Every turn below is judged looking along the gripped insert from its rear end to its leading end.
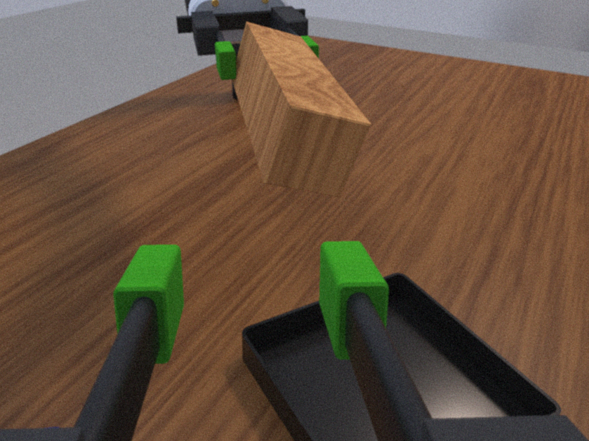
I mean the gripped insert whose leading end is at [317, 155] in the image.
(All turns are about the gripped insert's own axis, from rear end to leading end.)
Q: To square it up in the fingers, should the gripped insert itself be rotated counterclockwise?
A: No

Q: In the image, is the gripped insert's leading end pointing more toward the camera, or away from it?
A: Toward
